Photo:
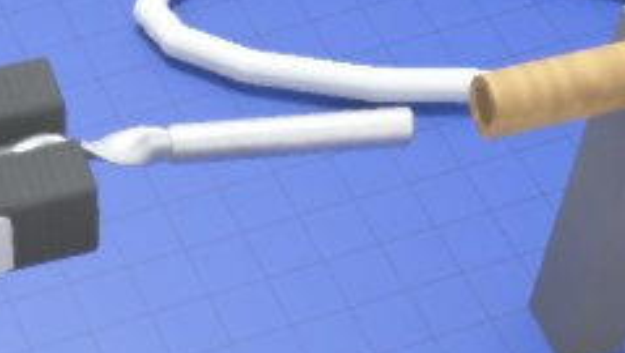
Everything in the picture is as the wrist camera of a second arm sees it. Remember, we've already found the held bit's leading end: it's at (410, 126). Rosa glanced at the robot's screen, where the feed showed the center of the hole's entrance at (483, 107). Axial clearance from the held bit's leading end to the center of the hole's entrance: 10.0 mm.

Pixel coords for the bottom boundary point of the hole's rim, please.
(487, 127)

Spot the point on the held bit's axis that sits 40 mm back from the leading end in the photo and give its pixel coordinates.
(100, 150)

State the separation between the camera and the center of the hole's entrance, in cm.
24.6 cm

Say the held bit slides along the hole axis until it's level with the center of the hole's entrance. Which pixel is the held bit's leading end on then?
(482, 110)

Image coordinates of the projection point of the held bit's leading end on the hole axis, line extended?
(411, 123)

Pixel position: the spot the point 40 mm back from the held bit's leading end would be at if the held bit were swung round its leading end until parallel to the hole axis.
(111, 194)

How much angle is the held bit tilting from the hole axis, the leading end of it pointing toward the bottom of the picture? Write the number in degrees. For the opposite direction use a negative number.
8

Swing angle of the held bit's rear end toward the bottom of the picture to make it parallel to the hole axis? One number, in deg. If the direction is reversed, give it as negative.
8

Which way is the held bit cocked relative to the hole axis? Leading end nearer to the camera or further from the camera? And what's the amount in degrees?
nearer, 5°

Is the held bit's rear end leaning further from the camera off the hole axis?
yes

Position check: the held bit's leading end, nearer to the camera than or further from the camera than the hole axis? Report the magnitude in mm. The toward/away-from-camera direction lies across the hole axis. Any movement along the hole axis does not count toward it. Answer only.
further, 0.4 mm

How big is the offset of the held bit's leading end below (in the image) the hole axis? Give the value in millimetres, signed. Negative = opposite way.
0.4
